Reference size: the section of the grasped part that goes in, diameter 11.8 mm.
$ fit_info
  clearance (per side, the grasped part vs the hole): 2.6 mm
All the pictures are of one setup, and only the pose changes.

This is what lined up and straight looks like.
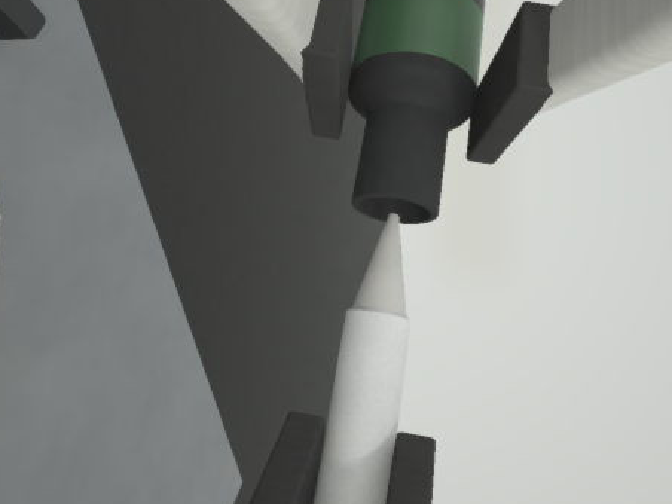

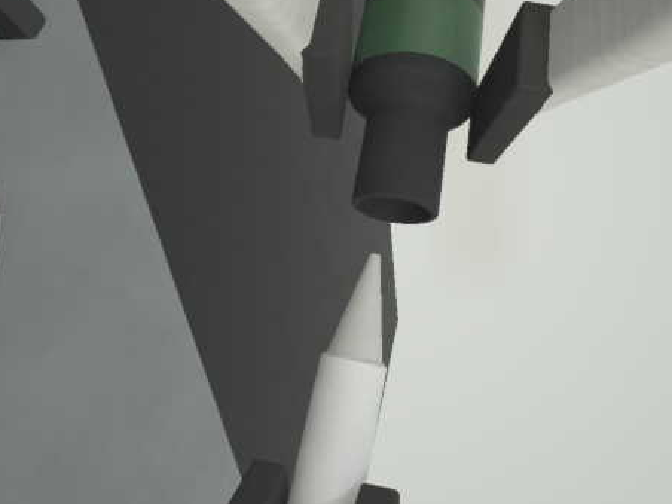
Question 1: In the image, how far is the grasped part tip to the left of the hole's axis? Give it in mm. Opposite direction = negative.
2.8
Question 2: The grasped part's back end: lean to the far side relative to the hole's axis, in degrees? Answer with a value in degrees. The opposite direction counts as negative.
0
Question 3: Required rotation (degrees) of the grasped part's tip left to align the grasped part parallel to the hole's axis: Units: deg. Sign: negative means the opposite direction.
2
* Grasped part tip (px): (375,255)

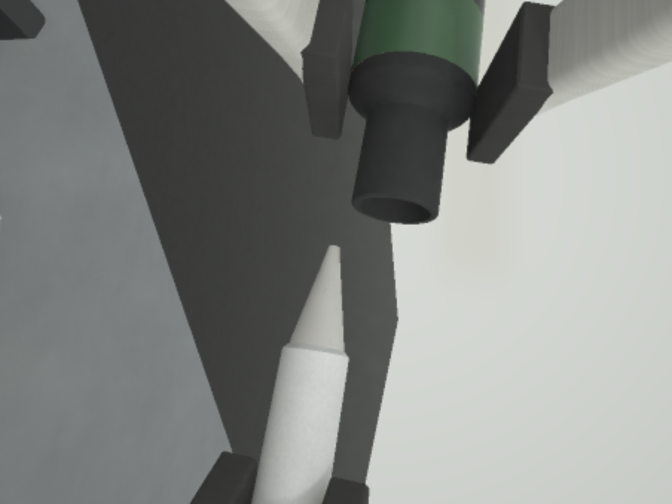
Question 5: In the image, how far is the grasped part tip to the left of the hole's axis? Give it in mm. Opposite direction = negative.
12.3
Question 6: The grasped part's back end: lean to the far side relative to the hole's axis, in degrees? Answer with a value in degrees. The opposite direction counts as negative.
-2
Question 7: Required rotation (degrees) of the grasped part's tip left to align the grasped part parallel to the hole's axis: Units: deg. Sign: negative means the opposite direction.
-1
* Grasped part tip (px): (334,246)

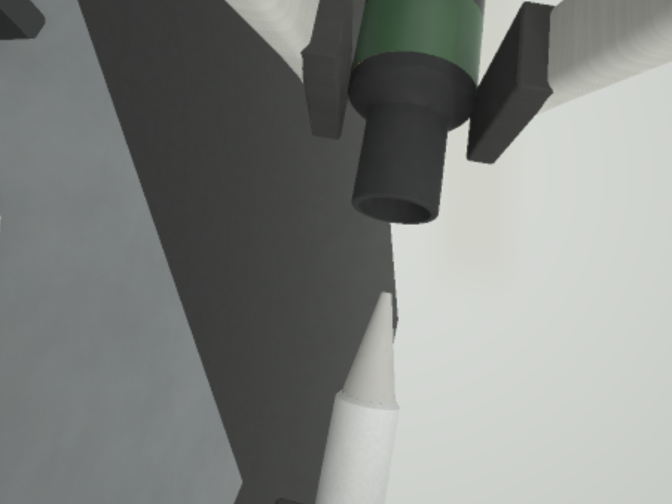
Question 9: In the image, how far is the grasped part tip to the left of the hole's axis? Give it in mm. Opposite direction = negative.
-1.0
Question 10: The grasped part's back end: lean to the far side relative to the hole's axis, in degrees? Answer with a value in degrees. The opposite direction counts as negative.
7
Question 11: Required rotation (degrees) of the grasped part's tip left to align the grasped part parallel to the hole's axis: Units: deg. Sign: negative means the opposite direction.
2
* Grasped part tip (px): (386,292)

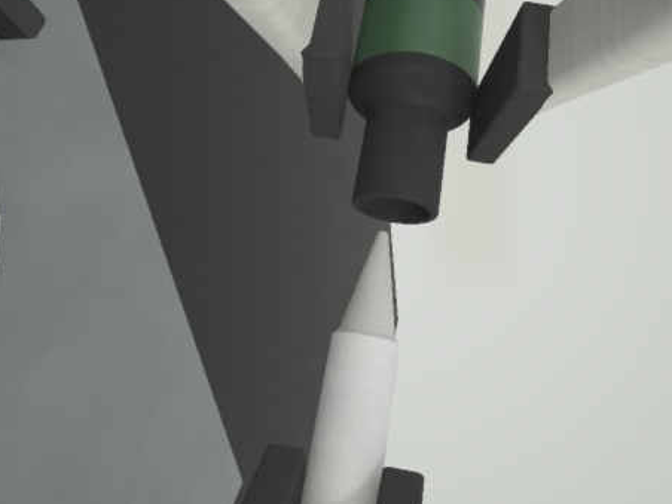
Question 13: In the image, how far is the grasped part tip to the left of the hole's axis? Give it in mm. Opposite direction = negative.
1.8
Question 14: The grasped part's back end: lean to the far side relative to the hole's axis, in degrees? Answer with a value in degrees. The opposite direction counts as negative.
-3
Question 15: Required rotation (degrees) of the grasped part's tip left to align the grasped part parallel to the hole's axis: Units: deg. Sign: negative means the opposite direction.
0
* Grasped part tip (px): (383,233)

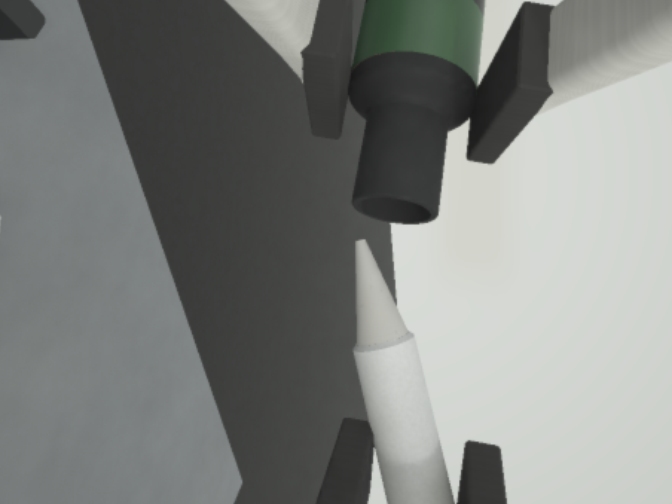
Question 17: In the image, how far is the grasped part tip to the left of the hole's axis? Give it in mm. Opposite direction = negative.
6.7
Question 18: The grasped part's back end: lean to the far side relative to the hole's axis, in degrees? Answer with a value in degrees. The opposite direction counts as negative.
14
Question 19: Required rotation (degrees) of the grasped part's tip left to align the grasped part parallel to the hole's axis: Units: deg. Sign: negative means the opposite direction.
-23
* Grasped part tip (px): (360,240)

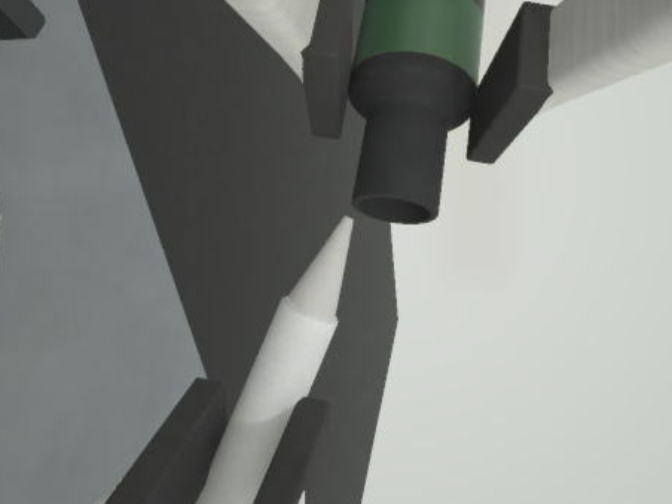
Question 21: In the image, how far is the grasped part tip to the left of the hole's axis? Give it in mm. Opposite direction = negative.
10.2
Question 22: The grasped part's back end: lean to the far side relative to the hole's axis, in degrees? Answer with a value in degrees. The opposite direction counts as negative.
17
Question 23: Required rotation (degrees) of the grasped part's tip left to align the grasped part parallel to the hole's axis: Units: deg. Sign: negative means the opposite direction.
13
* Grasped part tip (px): (349,217)

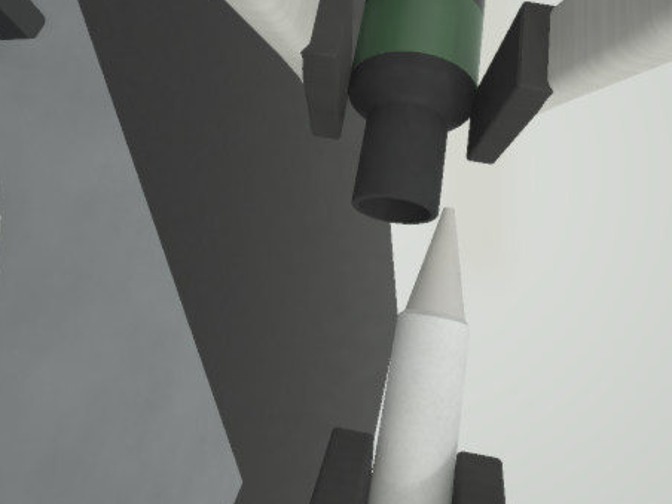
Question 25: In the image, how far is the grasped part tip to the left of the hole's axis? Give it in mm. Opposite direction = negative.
-11.9
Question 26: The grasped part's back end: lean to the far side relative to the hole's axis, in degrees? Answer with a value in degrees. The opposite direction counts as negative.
0
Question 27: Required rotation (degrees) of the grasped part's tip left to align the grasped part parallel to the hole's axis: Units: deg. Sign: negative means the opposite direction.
2
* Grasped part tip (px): (449,209)
